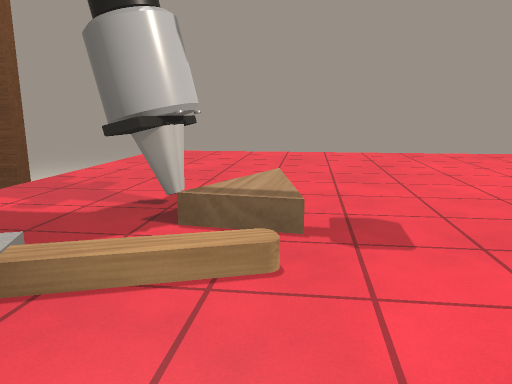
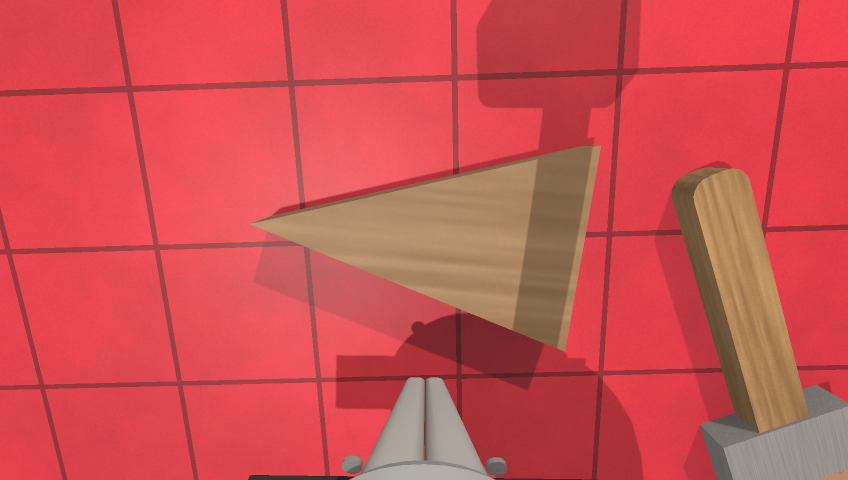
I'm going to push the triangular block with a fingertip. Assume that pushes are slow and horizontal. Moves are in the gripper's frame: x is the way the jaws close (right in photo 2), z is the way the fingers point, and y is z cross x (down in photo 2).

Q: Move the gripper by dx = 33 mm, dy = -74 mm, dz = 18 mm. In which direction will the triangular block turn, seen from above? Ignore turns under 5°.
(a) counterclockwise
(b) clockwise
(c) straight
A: a

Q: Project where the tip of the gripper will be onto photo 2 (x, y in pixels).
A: [527, 176]

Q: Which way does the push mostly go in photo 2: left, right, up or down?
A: up
